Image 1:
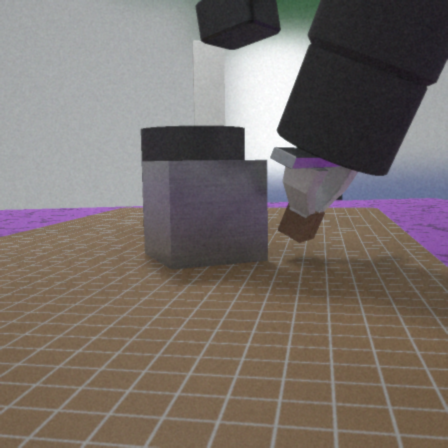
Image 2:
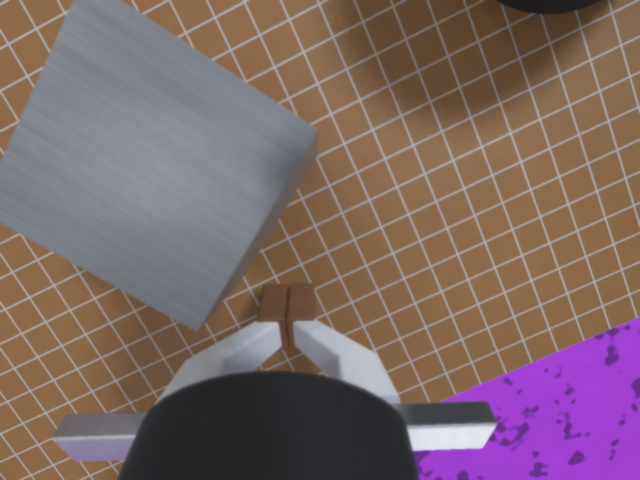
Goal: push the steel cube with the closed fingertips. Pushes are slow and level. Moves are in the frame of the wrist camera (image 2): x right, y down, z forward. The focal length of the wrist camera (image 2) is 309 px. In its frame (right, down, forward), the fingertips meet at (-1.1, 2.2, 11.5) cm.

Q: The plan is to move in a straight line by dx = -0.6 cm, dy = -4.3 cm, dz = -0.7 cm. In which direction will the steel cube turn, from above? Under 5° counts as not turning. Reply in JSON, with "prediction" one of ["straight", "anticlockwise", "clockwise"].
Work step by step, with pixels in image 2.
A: The push goes from (290, 298) to (270, 177).
In image 2, it goes mostly up.
The center of mass is at (194, 175). Projected to the push's height, it's at (210, 177).
The push's line passes right of the center of mass.
Pushing up, right of the center of mass, turns it counterclockwise.
Answer: {"prediction": "anticlockwise"}

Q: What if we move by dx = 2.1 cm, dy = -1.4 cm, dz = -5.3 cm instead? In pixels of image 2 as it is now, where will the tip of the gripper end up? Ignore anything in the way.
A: (370, 277)

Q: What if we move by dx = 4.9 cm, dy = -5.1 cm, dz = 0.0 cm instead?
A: (422, 161)
